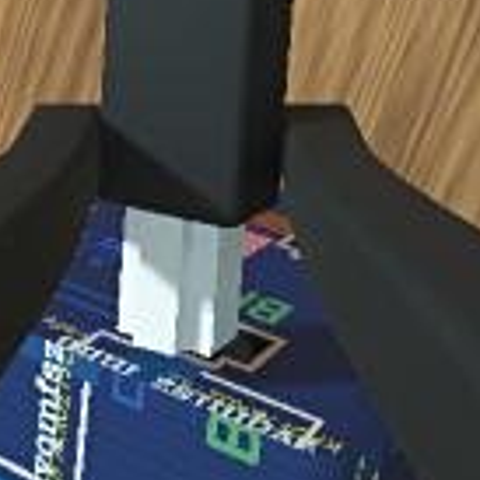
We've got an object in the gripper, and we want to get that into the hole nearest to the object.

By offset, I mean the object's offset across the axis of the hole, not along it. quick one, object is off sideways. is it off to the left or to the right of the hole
to the left

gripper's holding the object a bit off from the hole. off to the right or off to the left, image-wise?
to the left

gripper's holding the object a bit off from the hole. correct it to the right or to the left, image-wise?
to the right

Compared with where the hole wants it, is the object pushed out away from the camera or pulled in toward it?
Pulled in

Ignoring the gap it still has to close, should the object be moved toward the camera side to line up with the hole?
No

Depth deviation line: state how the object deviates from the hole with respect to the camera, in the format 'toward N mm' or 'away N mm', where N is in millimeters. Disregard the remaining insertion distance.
toward 7.7 mm

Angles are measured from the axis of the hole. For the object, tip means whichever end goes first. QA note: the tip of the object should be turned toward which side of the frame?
Left

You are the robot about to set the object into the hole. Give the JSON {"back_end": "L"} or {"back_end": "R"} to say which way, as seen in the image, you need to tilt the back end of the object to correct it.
{"back_end": "R"}

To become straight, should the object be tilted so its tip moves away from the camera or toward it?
It should be tilted so its tip moves away from the camera.

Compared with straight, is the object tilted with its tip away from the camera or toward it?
It's tilted with its tip toward the camera.
